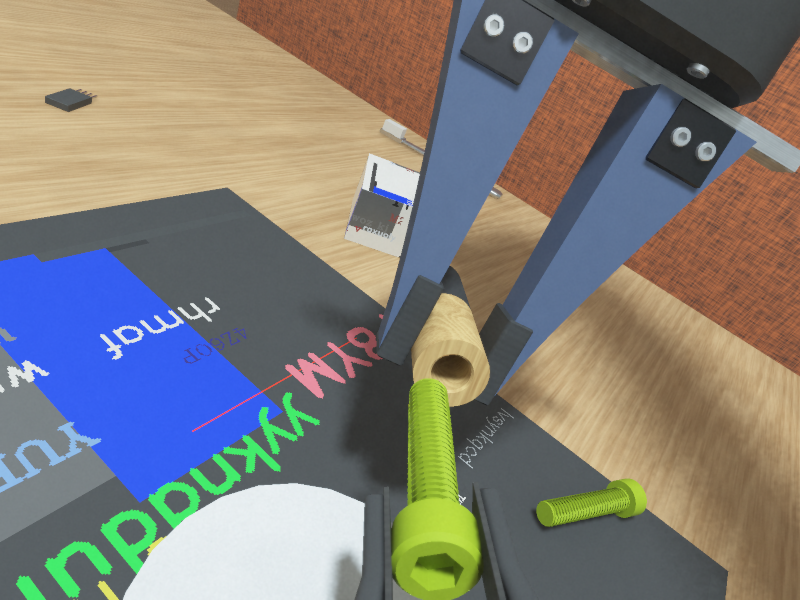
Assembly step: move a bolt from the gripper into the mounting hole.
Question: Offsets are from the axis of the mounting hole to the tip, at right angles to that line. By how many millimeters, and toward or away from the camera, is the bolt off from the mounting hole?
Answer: 2 mm toward the camera.

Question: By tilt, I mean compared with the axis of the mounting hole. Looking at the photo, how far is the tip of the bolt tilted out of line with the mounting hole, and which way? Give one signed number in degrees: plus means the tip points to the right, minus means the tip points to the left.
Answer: 2°

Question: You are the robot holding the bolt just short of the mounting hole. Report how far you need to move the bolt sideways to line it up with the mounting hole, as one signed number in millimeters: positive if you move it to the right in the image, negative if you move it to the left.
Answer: +7 mm
